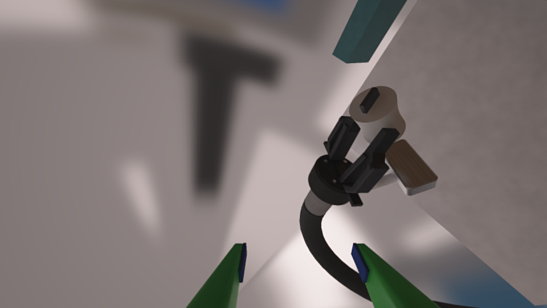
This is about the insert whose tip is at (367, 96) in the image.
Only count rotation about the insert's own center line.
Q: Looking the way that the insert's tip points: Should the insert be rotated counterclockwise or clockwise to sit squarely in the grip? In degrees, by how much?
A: counterclockwise, 32°
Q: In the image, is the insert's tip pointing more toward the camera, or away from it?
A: toward
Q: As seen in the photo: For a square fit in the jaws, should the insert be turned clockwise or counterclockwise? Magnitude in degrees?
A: clockwise, 32°
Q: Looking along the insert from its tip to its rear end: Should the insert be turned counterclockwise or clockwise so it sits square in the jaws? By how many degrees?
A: clockwise, 32°
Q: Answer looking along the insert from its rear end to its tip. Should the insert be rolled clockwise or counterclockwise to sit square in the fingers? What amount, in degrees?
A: counterclockwise, 32°
